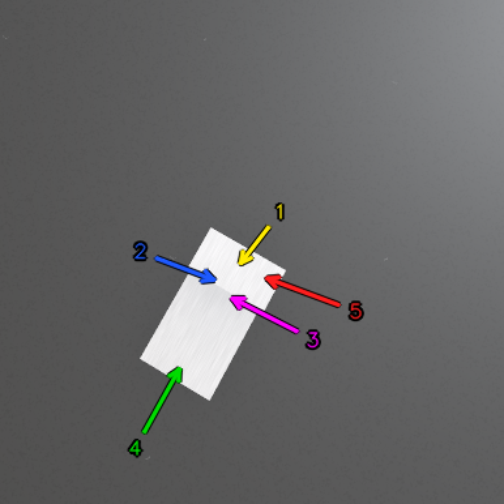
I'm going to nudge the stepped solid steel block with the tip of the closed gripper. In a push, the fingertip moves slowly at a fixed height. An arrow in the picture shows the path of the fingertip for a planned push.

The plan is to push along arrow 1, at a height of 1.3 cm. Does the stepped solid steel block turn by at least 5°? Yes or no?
No
